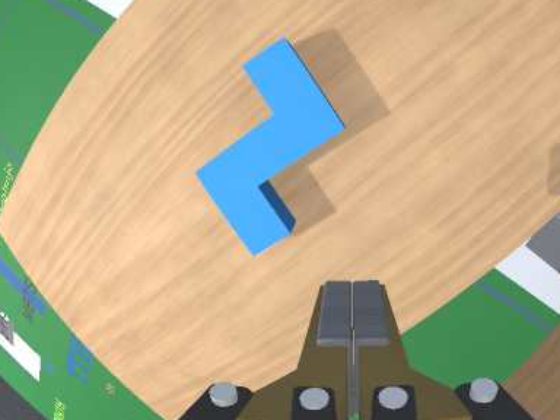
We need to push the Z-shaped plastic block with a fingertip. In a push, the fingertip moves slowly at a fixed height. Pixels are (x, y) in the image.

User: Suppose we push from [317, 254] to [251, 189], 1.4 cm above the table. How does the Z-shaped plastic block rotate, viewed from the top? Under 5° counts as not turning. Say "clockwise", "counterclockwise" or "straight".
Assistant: clockwise
